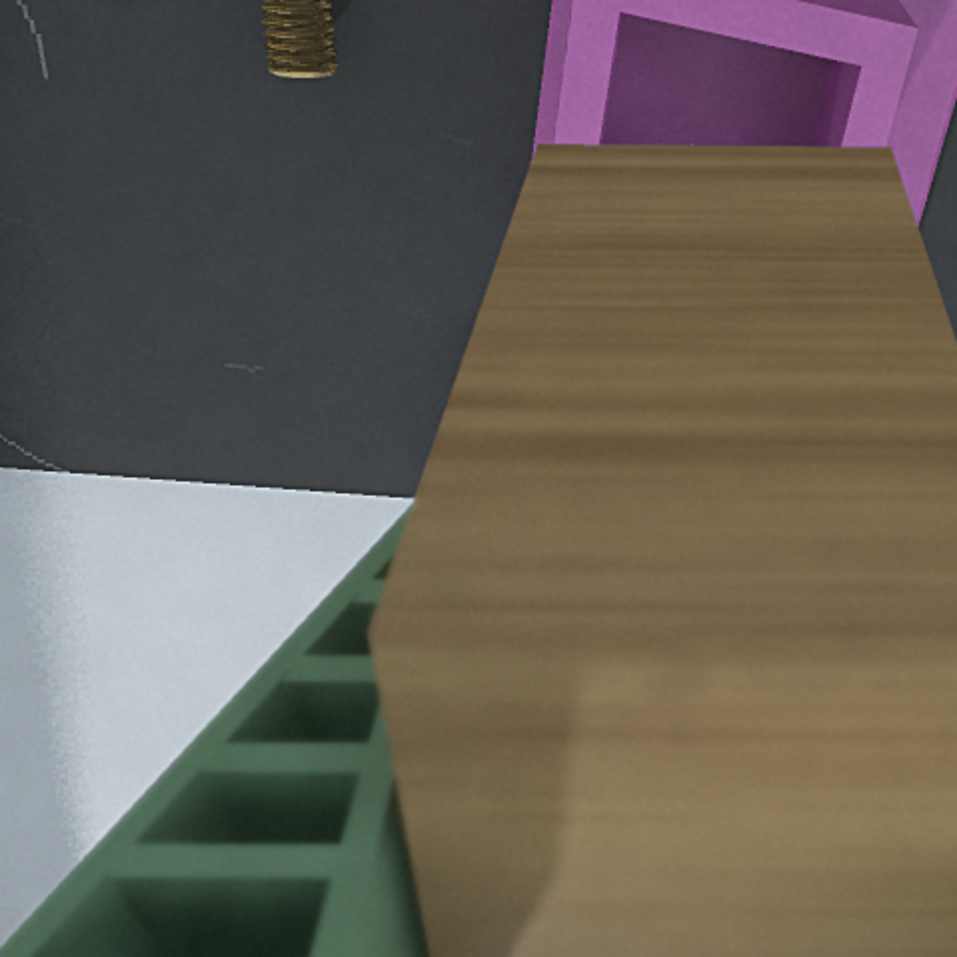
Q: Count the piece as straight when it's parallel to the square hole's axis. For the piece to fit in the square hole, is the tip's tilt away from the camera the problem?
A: No

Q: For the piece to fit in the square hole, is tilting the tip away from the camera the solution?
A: Yes

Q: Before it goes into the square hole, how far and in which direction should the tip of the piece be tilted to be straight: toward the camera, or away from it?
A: 2.4° away from the camera

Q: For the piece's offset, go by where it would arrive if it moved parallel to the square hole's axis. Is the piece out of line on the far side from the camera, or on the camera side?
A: On the camera side, 3.1 mm.

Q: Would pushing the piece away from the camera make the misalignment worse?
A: No

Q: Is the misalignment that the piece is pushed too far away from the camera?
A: No

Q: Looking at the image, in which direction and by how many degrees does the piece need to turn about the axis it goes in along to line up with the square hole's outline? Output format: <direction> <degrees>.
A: clockwise 11.4

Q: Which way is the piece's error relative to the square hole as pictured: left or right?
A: Left

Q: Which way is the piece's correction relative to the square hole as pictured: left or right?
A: Right
